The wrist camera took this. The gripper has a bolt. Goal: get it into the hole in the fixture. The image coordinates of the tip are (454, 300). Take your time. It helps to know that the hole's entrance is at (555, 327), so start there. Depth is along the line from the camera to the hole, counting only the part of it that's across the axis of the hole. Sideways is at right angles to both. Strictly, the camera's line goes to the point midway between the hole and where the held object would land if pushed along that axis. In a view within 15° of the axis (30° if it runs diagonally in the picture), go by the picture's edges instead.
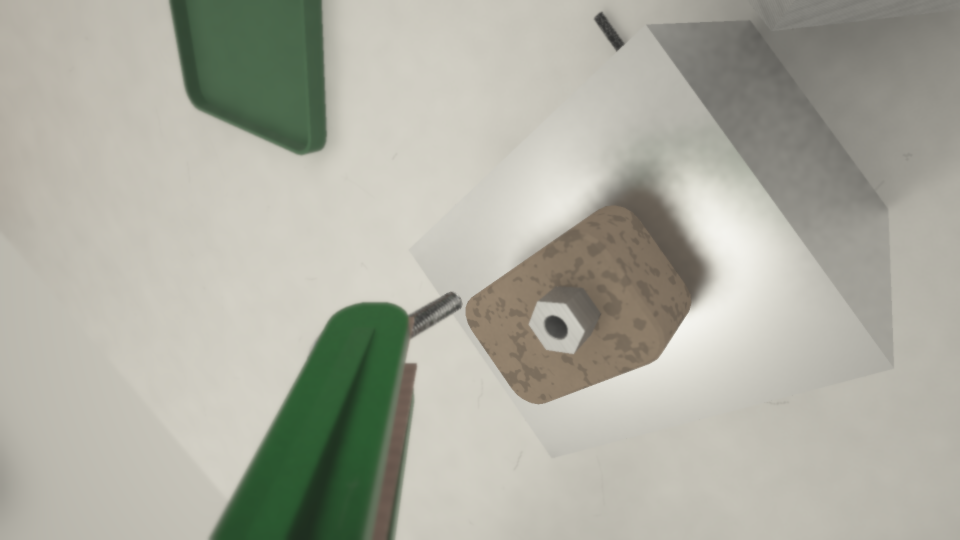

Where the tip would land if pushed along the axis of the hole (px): (479, 284)
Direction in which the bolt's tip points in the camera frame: [0.61, -0.33, 0.72]
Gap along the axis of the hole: 7.9 mm
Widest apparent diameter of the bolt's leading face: 21 px
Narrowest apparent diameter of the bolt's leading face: 14 px
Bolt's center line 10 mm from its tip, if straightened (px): (418, 324)

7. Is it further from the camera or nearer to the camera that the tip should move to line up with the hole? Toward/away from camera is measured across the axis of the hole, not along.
Nearer

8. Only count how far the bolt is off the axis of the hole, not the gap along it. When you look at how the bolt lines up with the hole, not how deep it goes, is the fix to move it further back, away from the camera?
No
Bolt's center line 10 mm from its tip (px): (417, 322)

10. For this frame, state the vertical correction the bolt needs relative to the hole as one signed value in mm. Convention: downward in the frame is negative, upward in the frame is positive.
-15.4 mm
